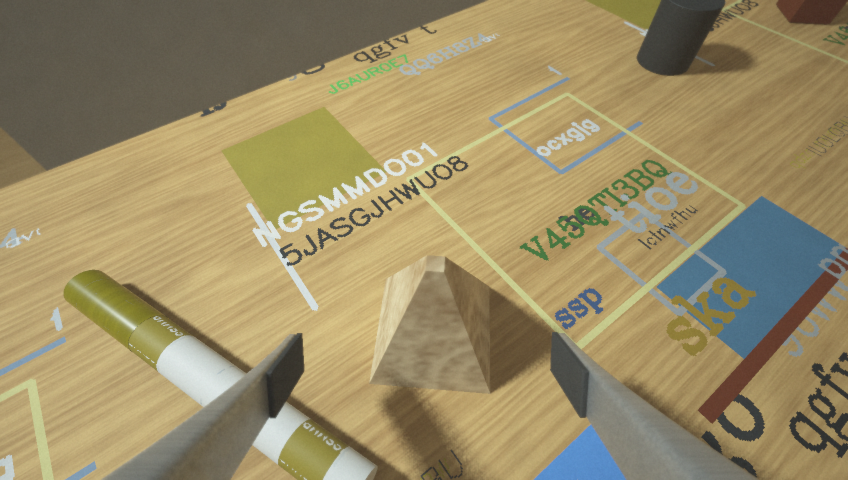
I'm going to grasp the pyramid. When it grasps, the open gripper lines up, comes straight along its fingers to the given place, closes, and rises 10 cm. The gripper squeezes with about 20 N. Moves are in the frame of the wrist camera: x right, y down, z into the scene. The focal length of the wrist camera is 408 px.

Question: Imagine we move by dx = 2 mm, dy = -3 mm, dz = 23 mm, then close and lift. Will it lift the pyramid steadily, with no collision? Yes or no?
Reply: Yes
